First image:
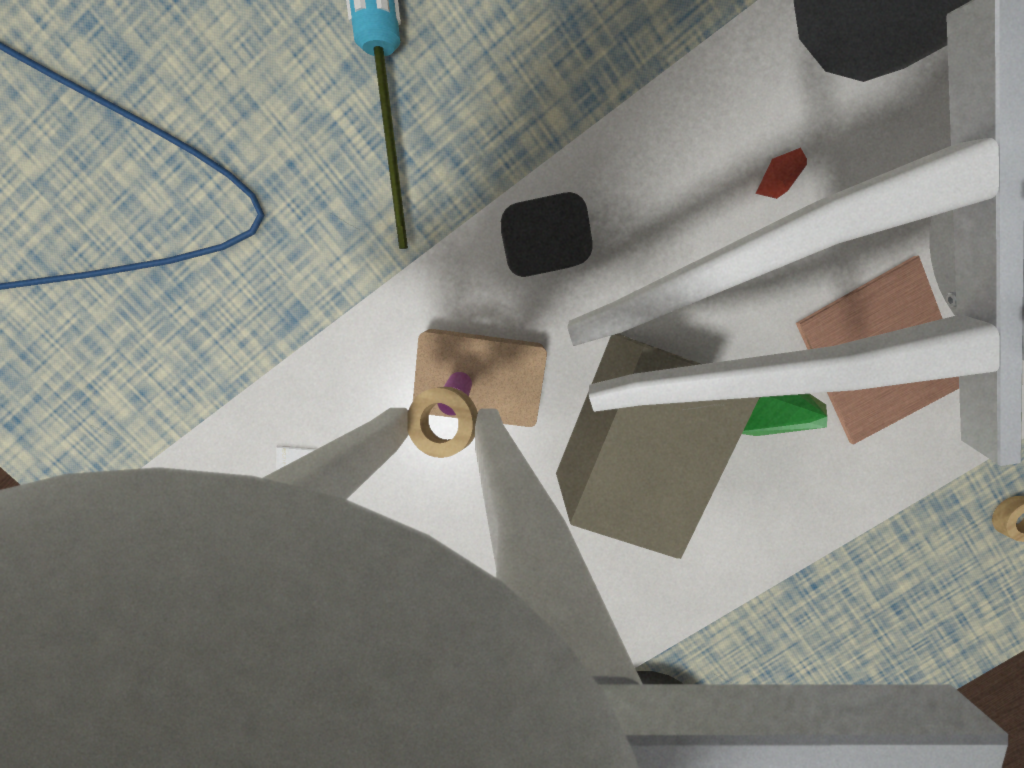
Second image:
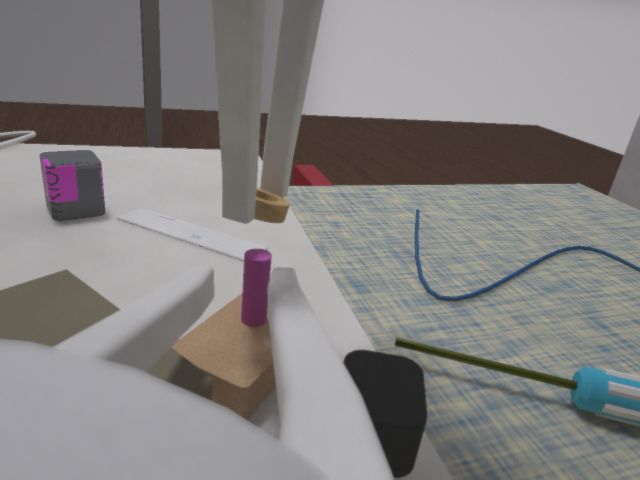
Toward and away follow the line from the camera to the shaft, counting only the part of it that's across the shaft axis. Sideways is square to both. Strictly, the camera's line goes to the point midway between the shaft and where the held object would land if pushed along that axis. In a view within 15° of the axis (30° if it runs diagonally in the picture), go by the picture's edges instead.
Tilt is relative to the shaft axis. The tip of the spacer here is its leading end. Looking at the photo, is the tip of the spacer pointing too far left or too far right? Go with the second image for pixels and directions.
It's pointing too far left.
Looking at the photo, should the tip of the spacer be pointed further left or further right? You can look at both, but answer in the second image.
It should be pointed further right.
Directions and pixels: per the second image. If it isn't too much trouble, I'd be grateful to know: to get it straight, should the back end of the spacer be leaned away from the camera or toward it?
Toward
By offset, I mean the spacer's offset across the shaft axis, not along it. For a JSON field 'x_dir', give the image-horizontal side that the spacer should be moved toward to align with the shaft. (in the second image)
right
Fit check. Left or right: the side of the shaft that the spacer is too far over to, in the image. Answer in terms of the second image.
Left
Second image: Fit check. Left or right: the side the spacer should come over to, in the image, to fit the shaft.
Right
